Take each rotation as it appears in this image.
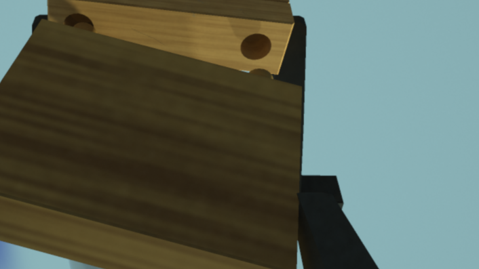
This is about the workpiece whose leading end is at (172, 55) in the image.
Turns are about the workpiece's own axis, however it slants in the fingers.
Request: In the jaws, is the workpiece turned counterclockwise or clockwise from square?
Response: Clockwise
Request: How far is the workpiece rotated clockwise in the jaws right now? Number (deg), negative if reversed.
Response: 8
